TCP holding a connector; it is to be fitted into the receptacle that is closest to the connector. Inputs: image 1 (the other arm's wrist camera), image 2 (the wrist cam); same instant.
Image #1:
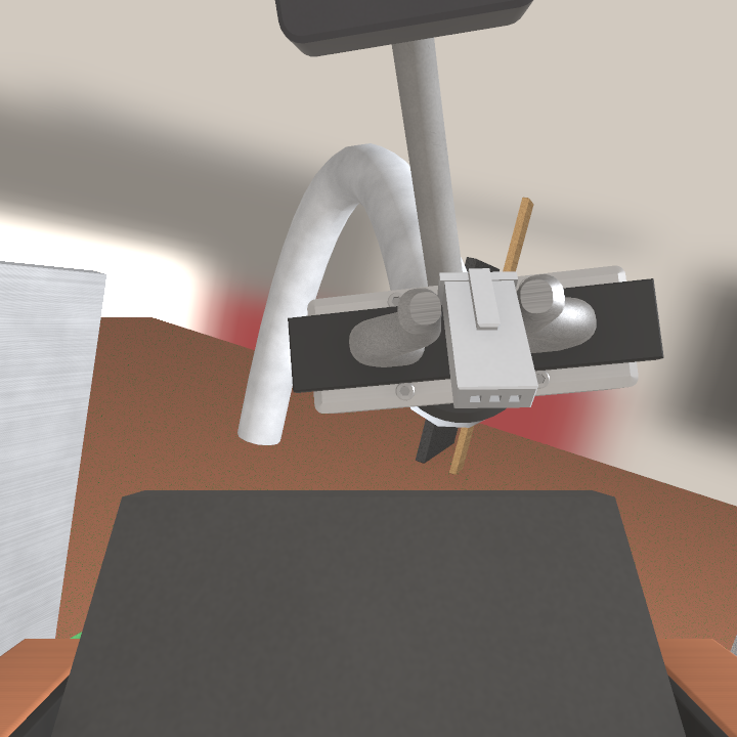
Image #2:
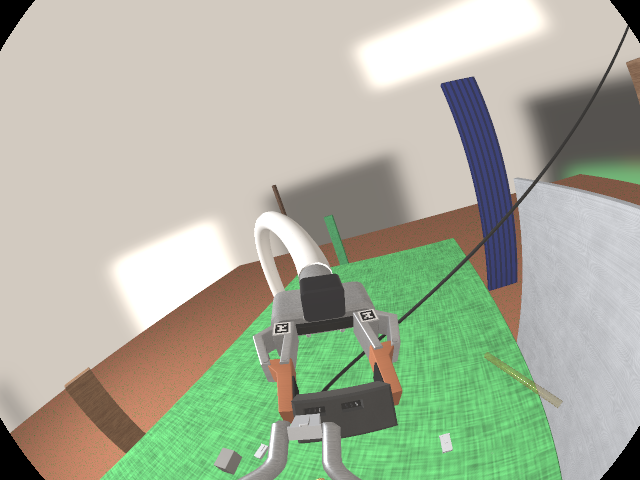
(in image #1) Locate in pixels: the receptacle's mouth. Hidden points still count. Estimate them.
[497, 512]
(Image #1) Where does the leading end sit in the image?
[495, 398]
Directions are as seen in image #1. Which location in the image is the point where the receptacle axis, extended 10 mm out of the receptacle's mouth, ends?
[487, 446]
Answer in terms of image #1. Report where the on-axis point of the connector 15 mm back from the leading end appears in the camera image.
[482, 326]
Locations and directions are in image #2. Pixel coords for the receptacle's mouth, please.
[314, 412]
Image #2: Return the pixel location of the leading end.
[308, 419]
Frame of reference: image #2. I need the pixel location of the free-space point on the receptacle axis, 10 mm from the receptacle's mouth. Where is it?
[313, 415]
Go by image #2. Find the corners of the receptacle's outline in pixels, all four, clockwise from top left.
[302, 408], [324, 406], [326, 415], [304, 418]
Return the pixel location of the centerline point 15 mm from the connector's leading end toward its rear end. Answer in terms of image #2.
[306, 426]
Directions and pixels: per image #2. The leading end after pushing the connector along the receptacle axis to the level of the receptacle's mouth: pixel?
[310, 412]
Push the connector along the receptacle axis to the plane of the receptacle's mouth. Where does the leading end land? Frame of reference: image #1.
[514, 511]
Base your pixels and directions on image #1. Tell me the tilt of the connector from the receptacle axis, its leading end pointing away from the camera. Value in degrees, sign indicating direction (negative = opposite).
0
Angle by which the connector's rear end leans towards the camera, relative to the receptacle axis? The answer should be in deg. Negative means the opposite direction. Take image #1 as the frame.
0
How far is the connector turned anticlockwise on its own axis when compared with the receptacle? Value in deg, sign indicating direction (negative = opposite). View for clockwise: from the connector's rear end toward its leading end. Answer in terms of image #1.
-1
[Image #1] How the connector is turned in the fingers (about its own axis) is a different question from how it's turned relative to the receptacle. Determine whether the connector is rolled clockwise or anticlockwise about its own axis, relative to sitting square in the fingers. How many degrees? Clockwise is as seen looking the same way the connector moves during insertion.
7° anticlockwise
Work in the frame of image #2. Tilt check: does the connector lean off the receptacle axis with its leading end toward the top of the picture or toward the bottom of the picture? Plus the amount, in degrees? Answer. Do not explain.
0°
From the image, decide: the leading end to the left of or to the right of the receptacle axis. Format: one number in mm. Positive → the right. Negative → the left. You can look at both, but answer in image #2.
-2
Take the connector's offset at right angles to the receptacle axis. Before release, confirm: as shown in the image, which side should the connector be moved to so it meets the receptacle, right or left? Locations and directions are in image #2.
Right
